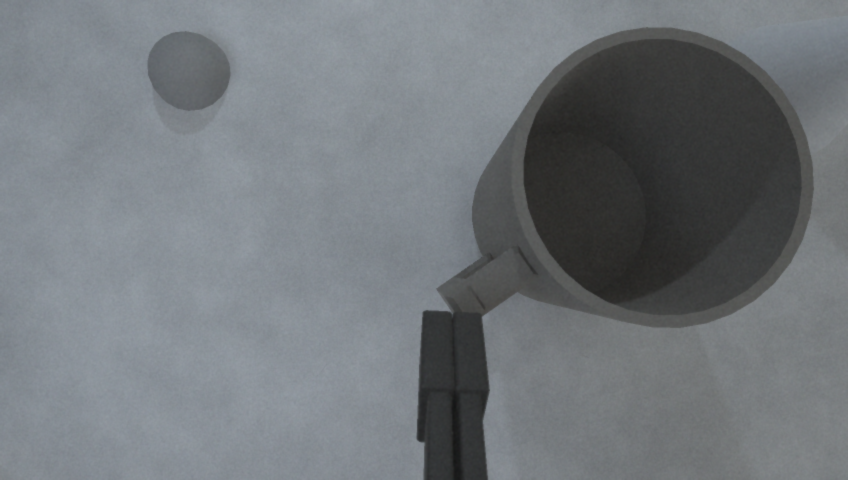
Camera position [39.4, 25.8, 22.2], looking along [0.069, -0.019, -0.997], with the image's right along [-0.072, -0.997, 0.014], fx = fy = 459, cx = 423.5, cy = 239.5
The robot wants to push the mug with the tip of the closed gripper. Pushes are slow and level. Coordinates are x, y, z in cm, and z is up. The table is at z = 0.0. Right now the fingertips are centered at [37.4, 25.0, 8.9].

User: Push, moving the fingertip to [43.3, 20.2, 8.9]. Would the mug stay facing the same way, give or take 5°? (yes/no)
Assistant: no

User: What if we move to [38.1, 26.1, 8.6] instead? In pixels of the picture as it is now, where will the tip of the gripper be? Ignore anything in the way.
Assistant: [407, 318]

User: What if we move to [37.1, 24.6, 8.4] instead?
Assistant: [460, 346]

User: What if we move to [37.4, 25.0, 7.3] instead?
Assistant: [445, 333]

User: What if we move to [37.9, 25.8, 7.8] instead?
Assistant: [420, 321]

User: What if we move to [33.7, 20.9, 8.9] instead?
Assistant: [601, 461]

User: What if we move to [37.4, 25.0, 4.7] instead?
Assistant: [441, 324]

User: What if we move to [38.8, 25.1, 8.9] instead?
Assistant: [441, 290]
